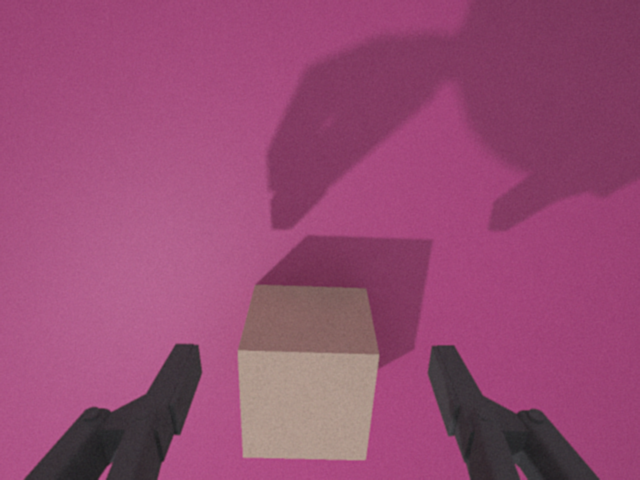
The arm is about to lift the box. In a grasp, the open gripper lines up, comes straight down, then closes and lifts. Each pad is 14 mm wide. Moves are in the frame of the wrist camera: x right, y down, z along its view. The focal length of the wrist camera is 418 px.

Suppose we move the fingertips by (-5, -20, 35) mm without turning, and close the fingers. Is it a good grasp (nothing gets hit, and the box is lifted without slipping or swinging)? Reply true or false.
false
